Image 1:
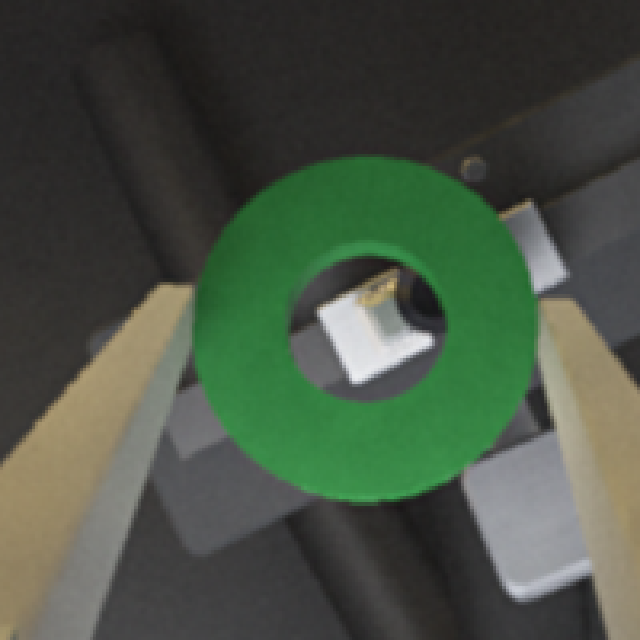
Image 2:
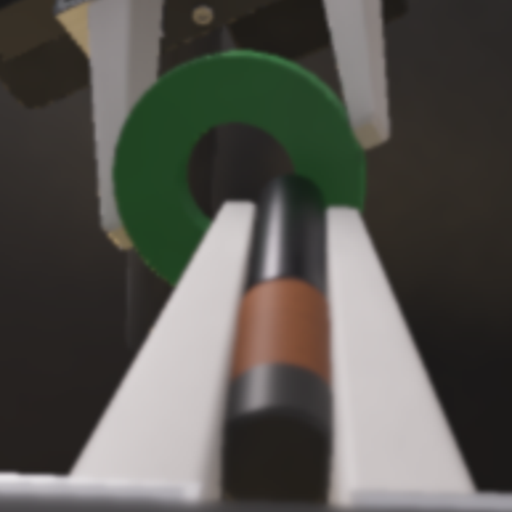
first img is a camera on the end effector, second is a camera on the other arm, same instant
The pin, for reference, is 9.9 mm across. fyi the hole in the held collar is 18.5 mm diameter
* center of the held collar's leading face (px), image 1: (368, 330)
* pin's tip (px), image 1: (433, 294)
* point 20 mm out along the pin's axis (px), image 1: (429, 294)
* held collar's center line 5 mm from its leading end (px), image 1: (366, 322)
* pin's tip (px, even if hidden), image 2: (292, 200)
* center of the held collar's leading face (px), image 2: (236, 182)
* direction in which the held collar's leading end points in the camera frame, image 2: [-0.08, 0.15, -0.99]
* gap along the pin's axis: 5.0 mm
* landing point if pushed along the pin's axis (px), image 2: (233, 194)
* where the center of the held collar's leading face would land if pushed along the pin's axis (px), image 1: (371, 329)
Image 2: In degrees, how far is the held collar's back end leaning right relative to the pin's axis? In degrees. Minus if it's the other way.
+8
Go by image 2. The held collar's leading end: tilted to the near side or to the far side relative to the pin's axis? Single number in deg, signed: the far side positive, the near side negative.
-10
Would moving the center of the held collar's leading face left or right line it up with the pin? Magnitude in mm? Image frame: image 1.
right, 7.5 mm
